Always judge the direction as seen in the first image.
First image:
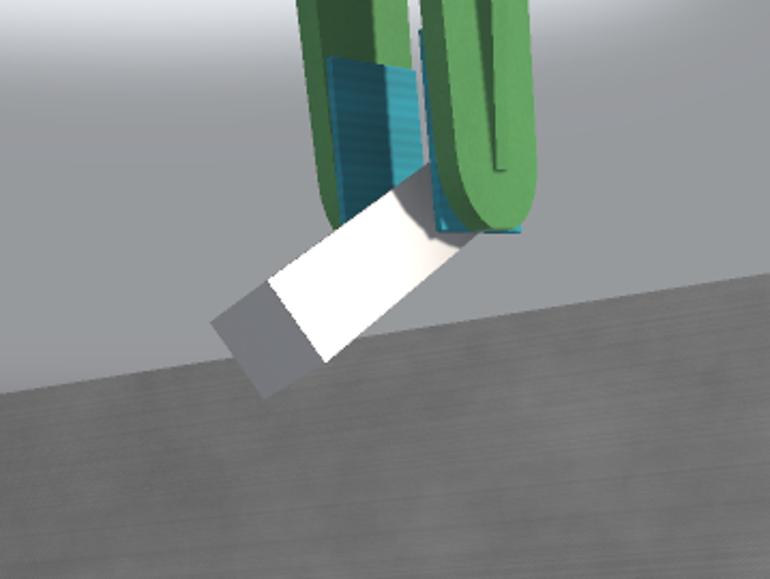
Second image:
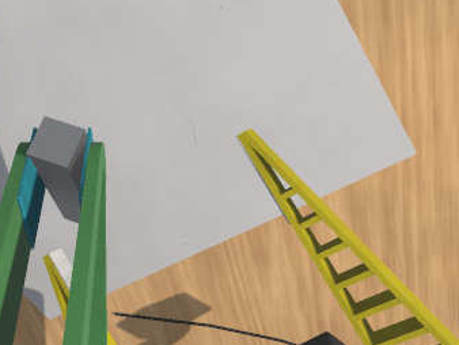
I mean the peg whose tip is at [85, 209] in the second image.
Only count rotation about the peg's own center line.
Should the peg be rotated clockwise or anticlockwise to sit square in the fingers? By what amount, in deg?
Clockwise, 20°
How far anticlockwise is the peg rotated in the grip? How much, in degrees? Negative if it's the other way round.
20
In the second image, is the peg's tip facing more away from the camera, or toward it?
Away
